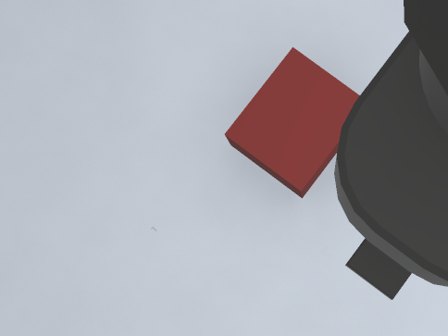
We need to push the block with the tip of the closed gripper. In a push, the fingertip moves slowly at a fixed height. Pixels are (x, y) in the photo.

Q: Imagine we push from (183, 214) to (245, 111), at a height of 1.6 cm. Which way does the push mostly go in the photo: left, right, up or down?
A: up

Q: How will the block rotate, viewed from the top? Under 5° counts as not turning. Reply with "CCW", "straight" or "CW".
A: CW
